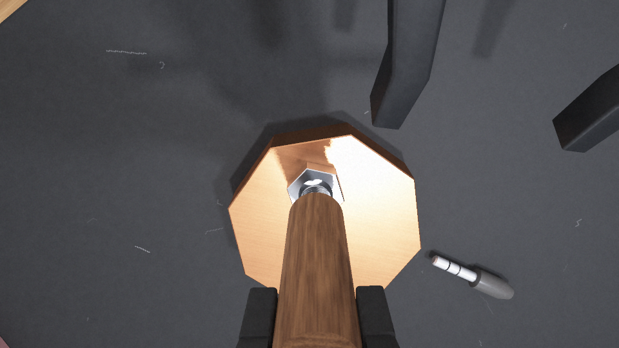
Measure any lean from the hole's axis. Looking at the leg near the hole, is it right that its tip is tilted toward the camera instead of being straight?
No
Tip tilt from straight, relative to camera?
1.9° away from the camera.
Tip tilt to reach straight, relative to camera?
1.9° toward the camera.
